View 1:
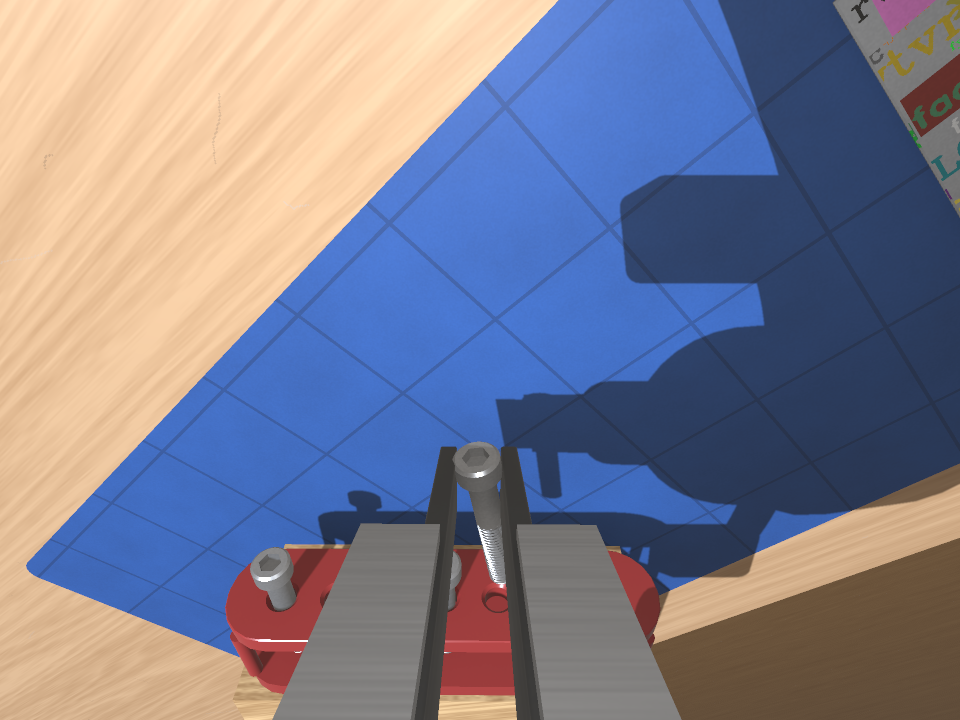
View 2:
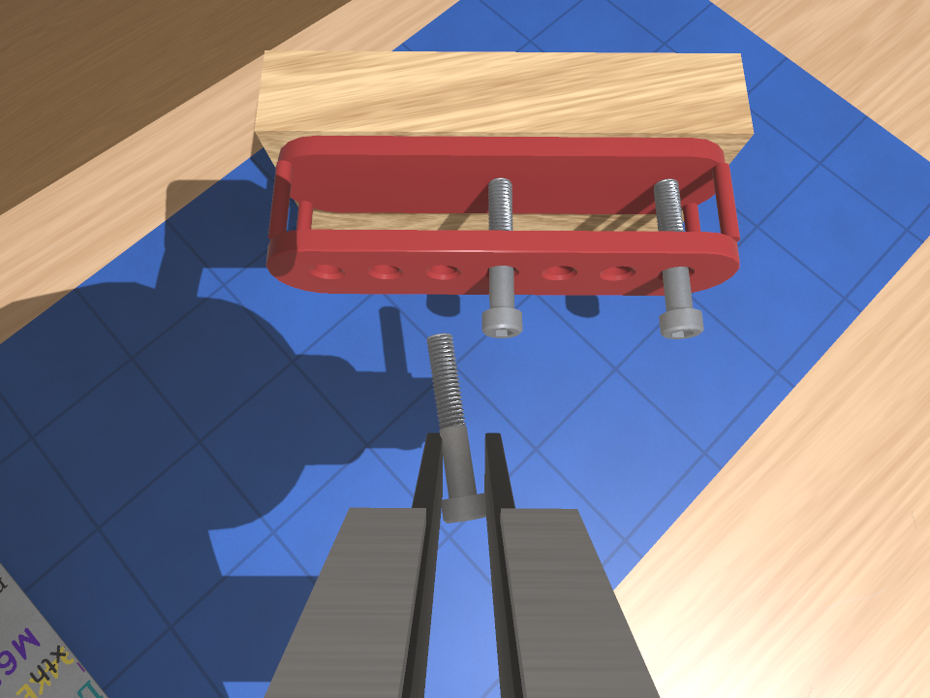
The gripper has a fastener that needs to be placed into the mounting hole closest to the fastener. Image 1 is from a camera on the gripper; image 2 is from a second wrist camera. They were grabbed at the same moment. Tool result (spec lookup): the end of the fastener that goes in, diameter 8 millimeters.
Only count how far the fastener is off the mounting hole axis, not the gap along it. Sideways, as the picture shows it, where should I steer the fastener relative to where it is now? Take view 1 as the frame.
Further left

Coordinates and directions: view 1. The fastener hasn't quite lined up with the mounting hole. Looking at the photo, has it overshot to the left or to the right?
It has overshot to the right.

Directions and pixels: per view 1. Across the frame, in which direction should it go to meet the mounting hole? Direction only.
left

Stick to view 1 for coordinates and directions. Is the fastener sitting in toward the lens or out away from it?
in

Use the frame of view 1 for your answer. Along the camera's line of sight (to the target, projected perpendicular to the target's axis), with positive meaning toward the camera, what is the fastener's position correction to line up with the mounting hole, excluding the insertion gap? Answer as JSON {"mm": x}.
{"mm": -5}

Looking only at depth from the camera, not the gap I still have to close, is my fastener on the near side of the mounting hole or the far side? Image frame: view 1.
It's on the near side.

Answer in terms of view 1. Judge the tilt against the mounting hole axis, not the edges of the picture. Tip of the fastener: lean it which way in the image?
Left

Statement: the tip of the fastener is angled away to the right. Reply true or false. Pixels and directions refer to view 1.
true
